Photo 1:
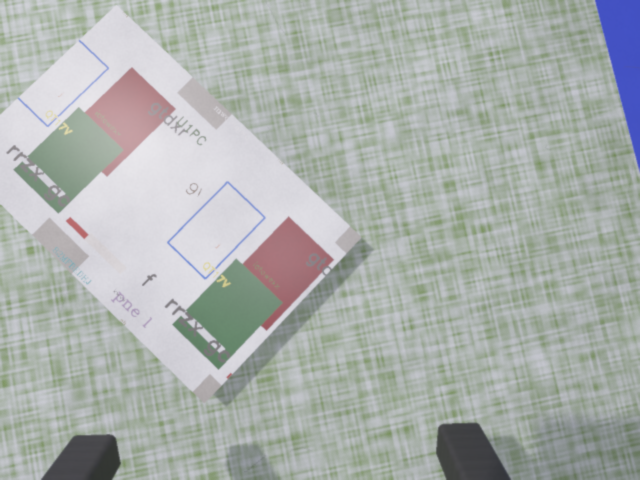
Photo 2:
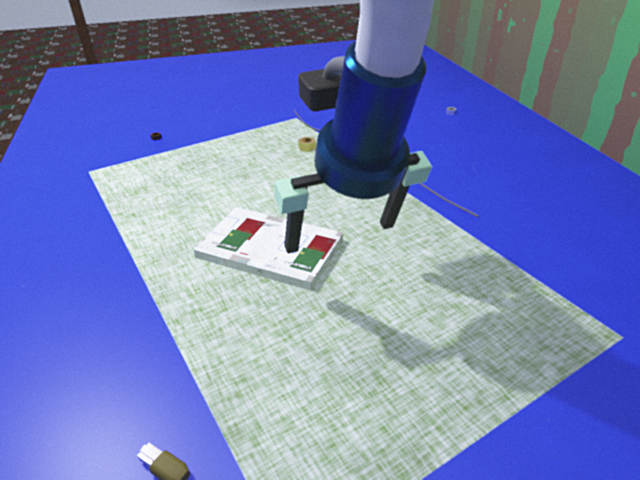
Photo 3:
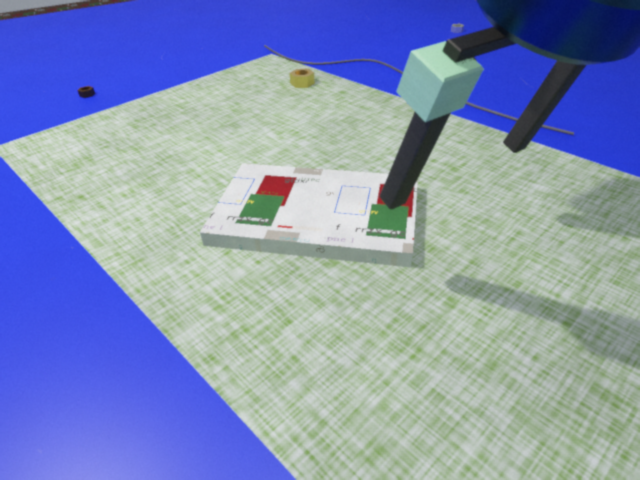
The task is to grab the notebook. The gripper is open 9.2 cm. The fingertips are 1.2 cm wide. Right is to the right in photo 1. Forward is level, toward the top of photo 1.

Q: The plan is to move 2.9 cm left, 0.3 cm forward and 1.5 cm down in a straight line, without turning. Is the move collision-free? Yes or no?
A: Yes
